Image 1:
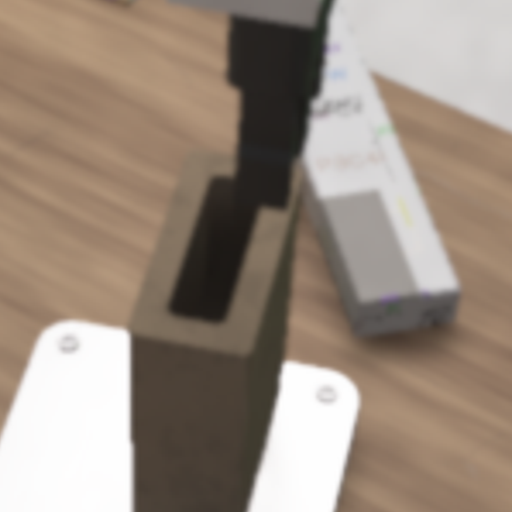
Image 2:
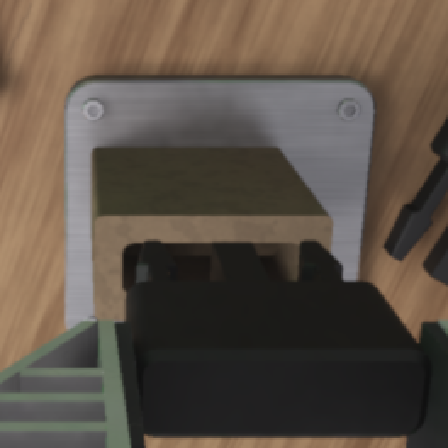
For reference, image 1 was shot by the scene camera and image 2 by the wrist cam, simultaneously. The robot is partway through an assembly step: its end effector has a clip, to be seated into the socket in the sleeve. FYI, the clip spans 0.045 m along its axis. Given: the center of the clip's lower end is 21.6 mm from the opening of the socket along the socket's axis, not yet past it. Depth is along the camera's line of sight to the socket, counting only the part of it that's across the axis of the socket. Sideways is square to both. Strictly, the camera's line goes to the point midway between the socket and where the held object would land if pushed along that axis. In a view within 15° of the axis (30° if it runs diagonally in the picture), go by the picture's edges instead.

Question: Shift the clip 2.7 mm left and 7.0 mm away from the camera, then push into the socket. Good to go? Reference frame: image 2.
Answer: Yes. It's already straight, so go ahead.
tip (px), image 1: (279, 143)
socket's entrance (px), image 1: (218, 246)
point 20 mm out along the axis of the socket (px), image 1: (222, 143)
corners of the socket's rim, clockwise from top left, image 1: (211, 172), (268, 183), (225, 326), (164, 314)
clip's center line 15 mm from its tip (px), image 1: (286, 56)
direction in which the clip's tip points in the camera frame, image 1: [0.01, 0.64, 0.76]
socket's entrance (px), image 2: (211, 269)
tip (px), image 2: (230, 265)
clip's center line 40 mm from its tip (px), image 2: (274, 379)
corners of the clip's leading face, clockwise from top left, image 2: (143, 240), (319, 240), (315, 289), (141, 289)
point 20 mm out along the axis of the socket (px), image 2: (226, 312)
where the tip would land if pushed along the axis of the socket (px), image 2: (213, 222)
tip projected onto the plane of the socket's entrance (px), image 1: (270, 256)
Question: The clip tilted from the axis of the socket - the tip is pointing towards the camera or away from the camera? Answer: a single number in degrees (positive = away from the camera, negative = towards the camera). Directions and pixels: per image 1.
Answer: 0
